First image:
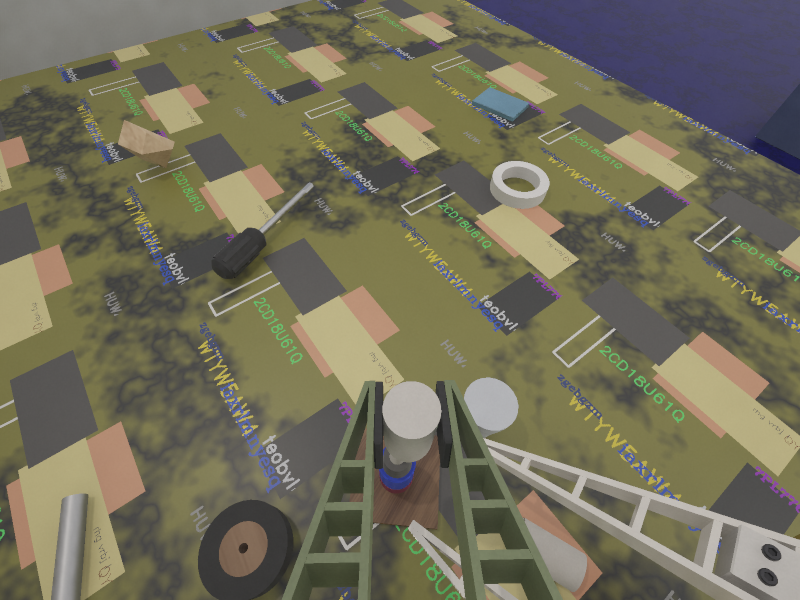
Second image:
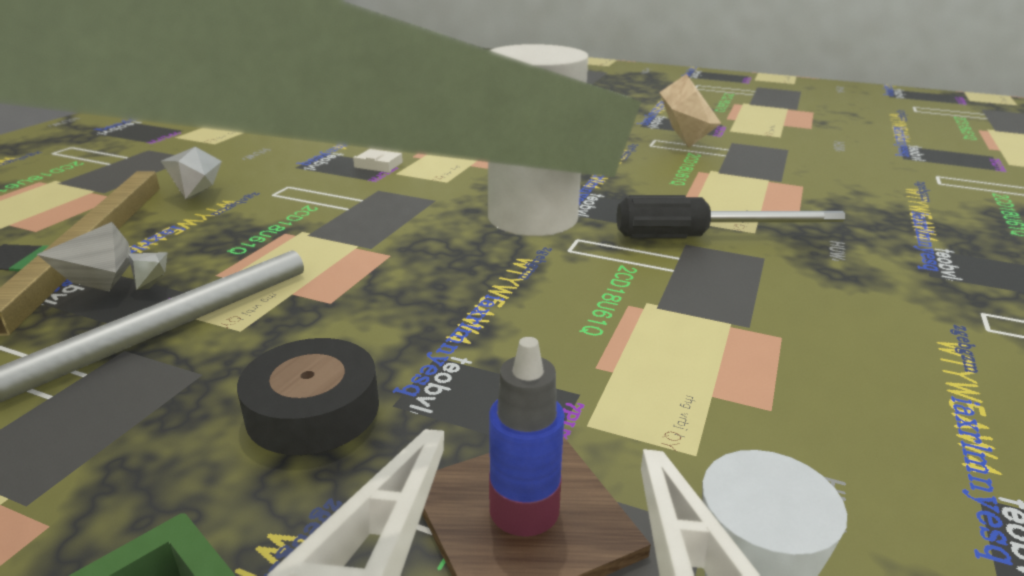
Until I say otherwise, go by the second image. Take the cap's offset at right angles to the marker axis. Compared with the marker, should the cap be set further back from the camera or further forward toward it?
Further back
